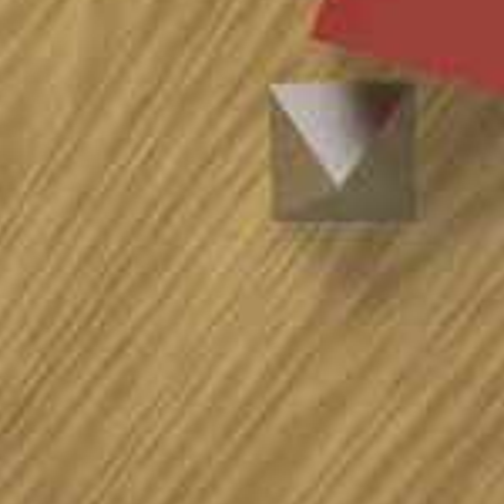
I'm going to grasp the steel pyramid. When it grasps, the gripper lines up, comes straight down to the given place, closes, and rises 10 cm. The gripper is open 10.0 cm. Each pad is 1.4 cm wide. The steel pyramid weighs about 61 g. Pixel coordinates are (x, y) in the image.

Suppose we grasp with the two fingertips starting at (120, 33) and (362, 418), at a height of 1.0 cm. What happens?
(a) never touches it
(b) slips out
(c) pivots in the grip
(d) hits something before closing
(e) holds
a
